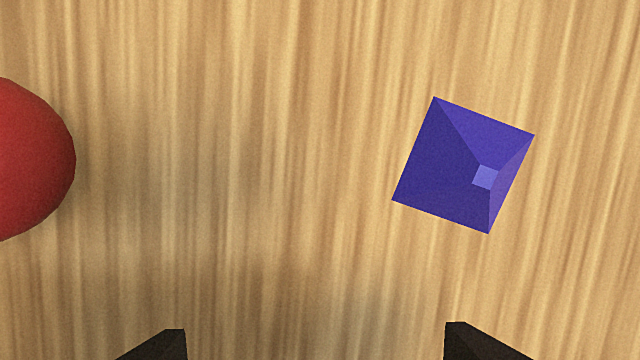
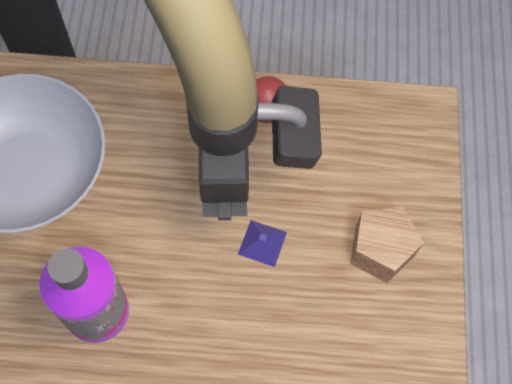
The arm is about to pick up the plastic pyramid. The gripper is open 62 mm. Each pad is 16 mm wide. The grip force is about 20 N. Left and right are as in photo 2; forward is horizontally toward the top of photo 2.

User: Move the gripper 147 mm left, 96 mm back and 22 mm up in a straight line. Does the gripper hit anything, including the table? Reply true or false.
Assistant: true
